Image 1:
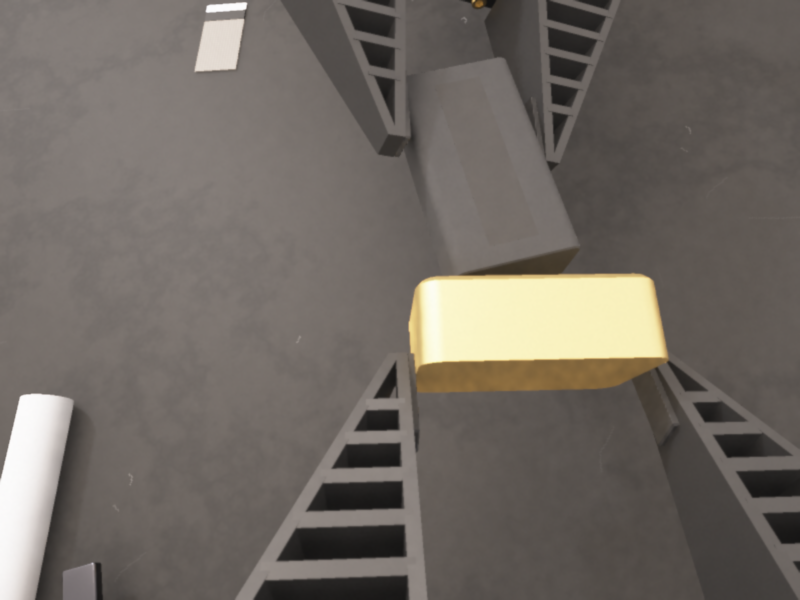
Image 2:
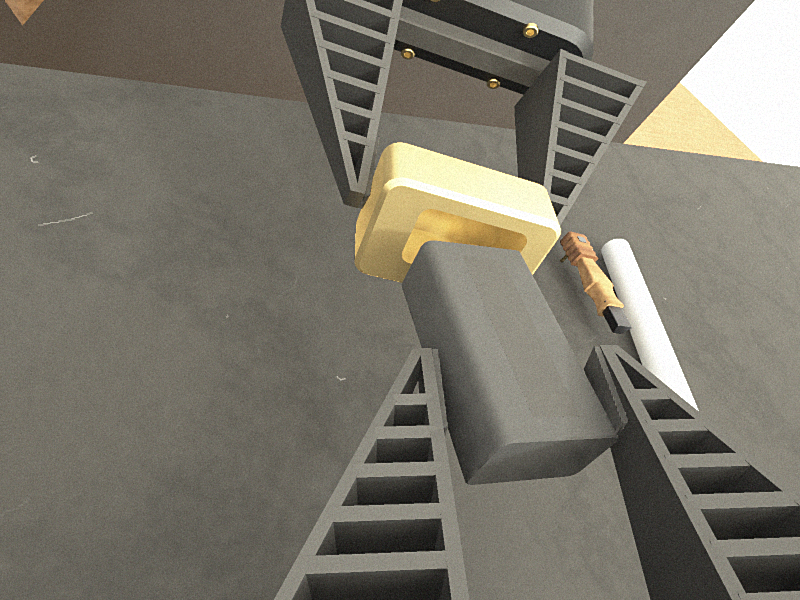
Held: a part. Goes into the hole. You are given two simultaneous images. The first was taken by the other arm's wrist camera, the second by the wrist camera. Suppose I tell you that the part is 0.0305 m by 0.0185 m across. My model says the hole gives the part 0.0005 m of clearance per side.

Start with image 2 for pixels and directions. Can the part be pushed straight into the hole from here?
Not yet. Tilt the part's tail end 11° to the left and 7° toward the viewer, pivoting on its leading end. Move the part 1.6 mm to the right and 1.6 mm toward the viewer. Then slide it straight in.
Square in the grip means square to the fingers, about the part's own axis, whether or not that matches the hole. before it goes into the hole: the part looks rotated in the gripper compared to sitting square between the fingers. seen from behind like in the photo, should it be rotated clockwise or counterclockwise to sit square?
counterclockwise
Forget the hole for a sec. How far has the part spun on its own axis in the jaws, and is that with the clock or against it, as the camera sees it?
19 degrees with the clock
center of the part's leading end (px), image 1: (512, 275)
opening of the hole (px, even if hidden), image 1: (515, 297)
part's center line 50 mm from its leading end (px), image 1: (454, 108)
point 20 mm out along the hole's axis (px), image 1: (507, 221)
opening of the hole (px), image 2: (463, 248)
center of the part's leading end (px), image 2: (461, 269)
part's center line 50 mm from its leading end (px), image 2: (531, 435)
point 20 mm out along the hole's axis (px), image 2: (472, 300)
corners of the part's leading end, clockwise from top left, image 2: (424, 238), (523, 250), (492, 295), (398, 288)
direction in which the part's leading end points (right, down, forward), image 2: [-0.24, -0.75, 0.62]
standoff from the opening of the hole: 6.5 mm
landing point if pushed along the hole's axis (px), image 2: (458, 253)
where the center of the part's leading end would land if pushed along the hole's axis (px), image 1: (515, 301)
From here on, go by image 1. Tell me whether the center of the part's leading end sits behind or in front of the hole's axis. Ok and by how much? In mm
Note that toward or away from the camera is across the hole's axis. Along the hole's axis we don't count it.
behind, 2.2 mm
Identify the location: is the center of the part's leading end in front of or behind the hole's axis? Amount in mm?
behind, 2.2 mm
